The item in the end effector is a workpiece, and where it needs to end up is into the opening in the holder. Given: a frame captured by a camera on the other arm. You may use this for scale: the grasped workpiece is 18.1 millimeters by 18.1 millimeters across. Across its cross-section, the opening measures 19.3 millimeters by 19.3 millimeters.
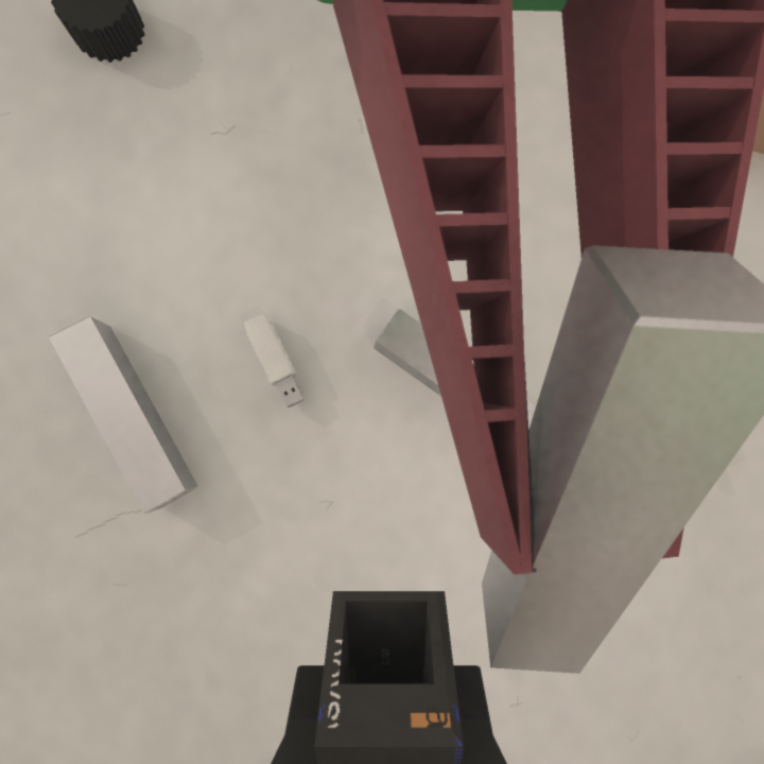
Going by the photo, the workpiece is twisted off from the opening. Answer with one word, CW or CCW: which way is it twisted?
CW

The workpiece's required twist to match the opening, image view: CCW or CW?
CCW

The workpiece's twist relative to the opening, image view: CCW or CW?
CW

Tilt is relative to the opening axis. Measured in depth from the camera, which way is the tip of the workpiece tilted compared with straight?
Away from the camera

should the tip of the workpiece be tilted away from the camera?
no

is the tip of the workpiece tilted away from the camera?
yes

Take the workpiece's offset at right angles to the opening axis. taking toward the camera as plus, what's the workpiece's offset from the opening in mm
-7.7 mm

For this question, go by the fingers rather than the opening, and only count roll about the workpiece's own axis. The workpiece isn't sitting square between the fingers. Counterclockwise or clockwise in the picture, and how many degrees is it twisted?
Clockwise, 10°

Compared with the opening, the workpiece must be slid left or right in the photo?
Left

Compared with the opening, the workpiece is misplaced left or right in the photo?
Right

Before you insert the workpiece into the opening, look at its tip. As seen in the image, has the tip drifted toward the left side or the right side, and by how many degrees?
The left side, 5 degrees

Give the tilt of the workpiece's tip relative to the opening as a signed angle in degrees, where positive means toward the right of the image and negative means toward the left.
-5°
